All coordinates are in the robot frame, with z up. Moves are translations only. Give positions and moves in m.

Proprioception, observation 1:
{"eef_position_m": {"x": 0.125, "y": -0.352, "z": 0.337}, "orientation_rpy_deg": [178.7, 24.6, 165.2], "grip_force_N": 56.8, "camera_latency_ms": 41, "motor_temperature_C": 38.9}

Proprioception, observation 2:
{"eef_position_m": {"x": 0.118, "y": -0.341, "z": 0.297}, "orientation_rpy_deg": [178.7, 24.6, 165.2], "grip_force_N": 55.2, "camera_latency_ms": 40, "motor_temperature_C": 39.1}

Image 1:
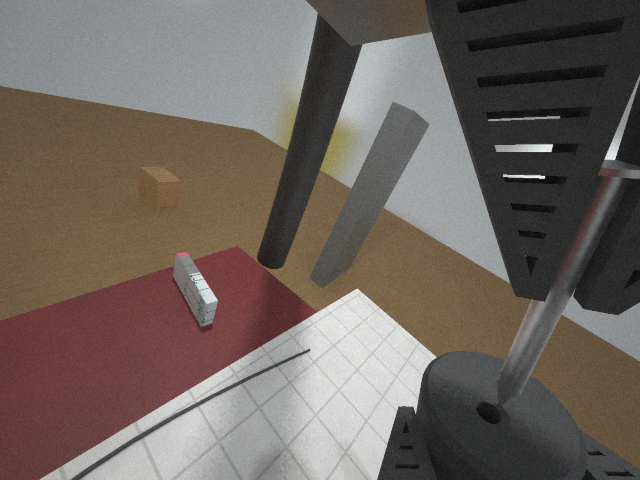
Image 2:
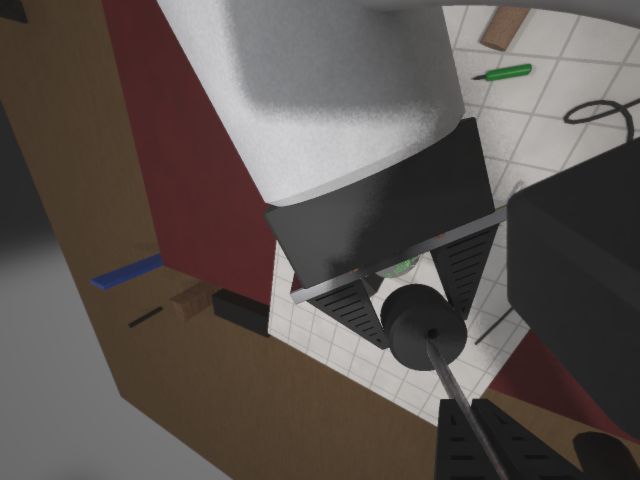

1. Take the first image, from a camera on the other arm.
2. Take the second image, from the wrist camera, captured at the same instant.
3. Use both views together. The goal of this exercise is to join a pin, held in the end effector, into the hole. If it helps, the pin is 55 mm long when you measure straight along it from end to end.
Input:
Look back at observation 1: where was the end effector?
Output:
{"x": 0.125, "y": -0.352, "z": 0.337}
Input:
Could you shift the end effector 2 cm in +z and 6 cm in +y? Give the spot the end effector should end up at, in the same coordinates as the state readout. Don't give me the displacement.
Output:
{"x": 0.118, "y": -0.281, "z": 0.317}
